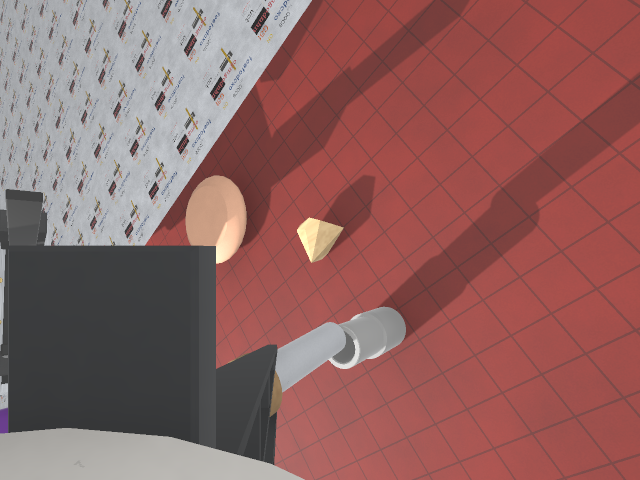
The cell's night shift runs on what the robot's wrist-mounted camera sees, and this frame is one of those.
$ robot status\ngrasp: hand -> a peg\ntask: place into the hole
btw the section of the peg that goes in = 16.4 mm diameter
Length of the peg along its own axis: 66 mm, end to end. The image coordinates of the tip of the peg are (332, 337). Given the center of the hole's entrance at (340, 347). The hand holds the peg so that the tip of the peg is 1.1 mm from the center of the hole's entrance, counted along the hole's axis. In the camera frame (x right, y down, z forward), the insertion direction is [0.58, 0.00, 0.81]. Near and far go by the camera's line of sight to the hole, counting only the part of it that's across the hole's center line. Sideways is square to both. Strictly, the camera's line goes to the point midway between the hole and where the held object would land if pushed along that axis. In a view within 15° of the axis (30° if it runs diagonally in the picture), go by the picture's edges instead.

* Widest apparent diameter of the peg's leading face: 31 px
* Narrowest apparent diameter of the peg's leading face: 24 px
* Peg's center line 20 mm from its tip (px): (311, 350)
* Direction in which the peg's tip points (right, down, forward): [0.56, -0.11, 0.82]
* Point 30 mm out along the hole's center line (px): (307, 361)
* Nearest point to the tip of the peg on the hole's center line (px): (339, 347)
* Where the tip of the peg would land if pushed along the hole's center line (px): (333, 336)
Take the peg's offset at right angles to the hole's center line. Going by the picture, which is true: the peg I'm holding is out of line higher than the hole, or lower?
higher
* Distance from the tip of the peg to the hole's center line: 6.6 mm
